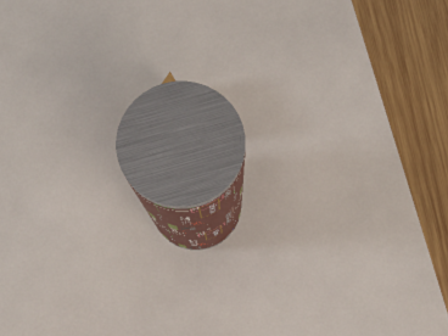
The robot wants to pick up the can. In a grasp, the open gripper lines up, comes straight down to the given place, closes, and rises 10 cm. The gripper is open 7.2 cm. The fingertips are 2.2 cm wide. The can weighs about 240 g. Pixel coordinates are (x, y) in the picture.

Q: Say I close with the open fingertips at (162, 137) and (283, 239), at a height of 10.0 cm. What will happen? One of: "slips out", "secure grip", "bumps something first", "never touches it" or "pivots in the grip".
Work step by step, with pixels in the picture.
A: Way in: a finger hits the can at (135, 130).
Answer: bumps something first
